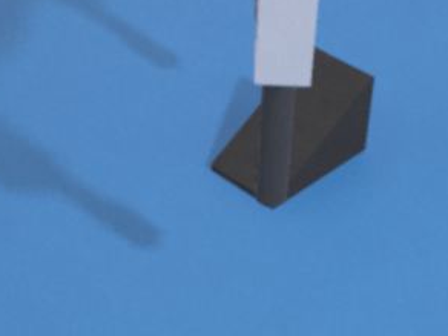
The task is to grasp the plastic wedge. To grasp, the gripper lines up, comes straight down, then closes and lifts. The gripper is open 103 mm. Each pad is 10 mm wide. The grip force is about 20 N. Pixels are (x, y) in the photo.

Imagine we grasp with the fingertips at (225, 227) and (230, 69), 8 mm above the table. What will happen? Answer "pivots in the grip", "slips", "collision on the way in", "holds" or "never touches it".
slips
